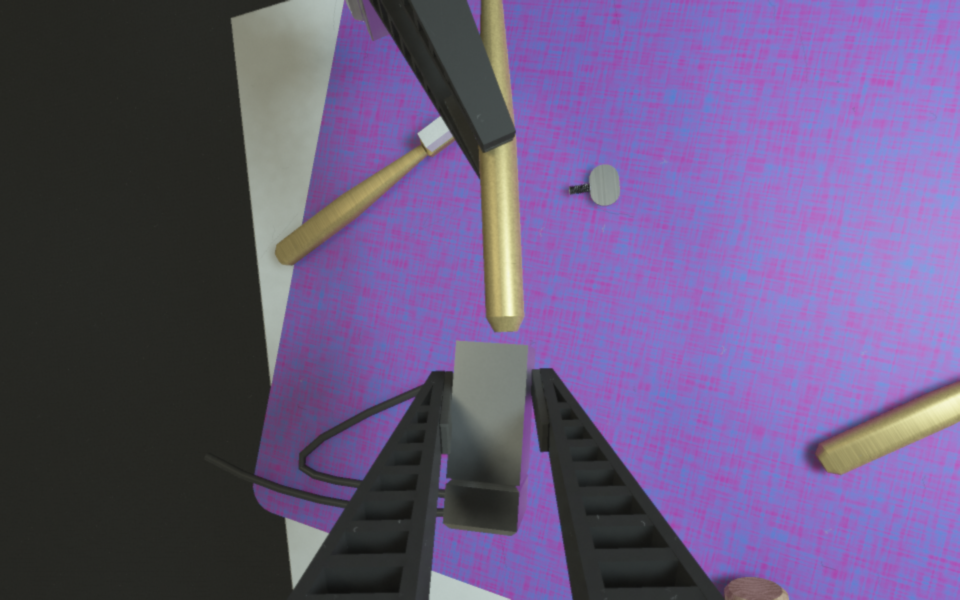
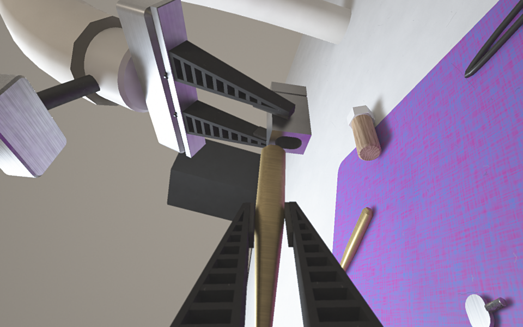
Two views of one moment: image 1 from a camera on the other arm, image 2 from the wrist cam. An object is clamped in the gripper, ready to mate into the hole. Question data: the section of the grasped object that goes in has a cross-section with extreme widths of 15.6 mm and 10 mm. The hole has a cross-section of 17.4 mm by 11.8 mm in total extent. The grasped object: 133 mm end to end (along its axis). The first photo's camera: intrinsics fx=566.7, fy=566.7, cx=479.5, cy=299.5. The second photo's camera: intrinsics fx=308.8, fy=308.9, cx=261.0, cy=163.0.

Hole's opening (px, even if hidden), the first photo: [498, 345]
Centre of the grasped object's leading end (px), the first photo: [505, 331]
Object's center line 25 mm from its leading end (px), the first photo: [502, 240]
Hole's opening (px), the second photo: [288, 142]
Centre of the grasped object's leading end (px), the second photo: [273, 148]
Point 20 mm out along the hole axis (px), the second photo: [289, 167]
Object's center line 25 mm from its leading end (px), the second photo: [272, 177]
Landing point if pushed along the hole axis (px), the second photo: [273, 144]
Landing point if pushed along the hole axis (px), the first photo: [505, 344]
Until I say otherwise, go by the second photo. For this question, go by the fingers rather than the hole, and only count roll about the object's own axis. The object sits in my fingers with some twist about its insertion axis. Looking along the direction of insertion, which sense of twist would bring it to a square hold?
Counterclockwise
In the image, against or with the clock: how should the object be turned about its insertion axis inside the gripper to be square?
against the clock
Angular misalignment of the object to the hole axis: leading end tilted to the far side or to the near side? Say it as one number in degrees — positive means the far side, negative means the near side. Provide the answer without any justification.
6
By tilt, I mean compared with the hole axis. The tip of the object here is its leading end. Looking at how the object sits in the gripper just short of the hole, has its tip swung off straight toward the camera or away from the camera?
Its tip has swung 6° away from the camera.
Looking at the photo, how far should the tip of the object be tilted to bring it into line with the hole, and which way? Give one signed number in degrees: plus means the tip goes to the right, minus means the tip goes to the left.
-3°
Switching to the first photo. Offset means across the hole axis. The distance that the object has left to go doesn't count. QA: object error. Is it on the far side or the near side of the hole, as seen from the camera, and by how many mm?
Near side, 9.3 mm
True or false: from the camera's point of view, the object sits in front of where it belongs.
True
